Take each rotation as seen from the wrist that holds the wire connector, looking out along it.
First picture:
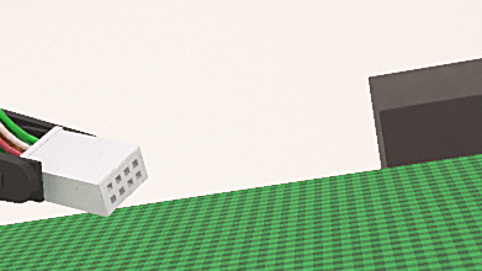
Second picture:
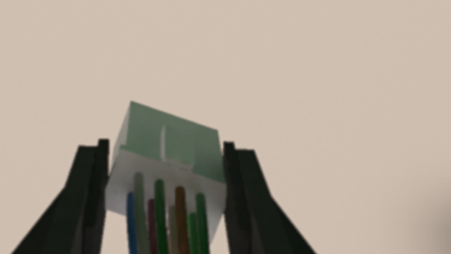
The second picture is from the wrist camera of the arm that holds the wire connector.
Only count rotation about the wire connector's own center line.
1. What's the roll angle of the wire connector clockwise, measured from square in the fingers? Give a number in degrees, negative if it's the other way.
18
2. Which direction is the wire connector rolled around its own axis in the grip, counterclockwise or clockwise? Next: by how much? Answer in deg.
18° clockwise
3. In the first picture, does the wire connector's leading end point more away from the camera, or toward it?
toward
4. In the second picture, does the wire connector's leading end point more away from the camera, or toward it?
away
